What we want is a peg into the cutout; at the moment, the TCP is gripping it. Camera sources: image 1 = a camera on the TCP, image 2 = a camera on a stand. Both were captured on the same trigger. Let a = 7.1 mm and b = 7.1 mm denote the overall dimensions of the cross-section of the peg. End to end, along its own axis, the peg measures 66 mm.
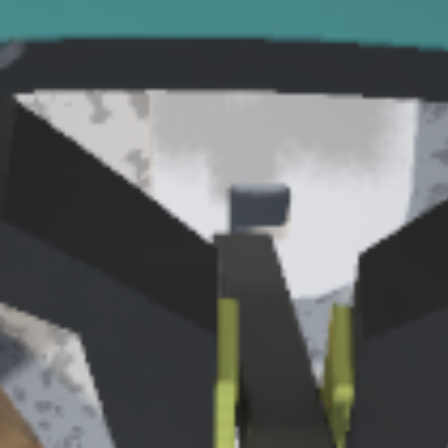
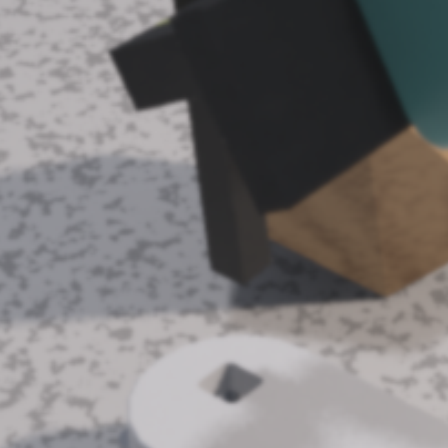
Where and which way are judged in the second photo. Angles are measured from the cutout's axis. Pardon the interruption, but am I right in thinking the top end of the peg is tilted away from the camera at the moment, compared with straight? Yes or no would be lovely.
No
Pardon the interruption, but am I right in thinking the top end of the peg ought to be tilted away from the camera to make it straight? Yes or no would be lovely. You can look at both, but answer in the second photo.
Yes
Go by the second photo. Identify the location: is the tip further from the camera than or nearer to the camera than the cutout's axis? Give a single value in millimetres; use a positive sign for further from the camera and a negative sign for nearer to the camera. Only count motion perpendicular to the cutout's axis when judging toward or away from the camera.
+1.1
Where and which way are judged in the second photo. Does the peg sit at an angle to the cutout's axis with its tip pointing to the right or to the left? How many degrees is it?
3.4° right
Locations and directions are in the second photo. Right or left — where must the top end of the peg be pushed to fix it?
It must be pushed to the right.
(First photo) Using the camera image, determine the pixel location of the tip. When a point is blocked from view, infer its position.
(240, 259)
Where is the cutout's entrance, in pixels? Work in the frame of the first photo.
(259, 211)
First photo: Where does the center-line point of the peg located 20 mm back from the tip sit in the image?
(257, 326)
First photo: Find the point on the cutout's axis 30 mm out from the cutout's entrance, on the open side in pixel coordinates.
(263, 293)
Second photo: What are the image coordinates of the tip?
(240, 265)
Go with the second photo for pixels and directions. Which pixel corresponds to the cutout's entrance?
(230, 382)
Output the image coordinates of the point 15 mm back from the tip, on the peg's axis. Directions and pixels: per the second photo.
(230, 185)
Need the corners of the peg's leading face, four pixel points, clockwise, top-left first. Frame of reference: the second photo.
(207, 269), (238, 244), (274, 261), (242, 286)
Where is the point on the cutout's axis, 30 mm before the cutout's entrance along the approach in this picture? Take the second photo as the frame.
(221, 225)
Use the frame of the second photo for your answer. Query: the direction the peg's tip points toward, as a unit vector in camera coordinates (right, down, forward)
[0.08, 0.71, 0.70]
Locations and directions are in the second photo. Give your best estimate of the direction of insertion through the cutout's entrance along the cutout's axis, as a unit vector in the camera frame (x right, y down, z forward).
[0.02, 0.75, 0.66]
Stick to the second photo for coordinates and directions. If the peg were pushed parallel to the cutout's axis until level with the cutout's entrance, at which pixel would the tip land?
(246, 377)
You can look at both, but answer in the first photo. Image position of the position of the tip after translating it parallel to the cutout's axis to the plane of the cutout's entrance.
(240, 203)
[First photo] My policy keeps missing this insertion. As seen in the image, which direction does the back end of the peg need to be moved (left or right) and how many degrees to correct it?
Left, 4.7 degrees
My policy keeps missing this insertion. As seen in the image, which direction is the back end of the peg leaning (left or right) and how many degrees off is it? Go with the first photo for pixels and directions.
Right, 4.7 degrees
